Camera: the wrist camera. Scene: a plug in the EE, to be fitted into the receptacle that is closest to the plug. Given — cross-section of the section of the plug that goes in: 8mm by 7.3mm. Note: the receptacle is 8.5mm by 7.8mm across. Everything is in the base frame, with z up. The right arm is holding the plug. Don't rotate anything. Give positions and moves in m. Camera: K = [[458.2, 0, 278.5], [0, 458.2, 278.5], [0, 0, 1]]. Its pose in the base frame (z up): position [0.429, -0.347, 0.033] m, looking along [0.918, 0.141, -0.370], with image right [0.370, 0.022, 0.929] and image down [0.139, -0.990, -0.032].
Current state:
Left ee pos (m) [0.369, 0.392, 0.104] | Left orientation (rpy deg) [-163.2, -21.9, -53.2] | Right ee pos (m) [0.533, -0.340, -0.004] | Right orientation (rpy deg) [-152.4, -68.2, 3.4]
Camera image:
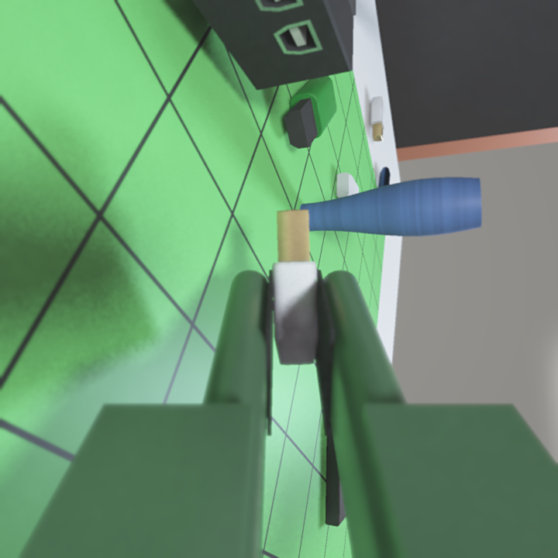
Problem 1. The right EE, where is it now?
[0.533, -0.340, -0.004]
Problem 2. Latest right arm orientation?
[-152.4, -68.2, 3.4]
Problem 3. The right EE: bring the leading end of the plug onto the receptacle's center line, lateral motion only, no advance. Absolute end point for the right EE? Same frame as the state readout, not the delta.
[0.530, -0.340, -0.003]
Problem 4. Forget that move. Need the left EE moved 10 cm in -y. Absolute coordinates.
[0.369, 0.292, 0.104]
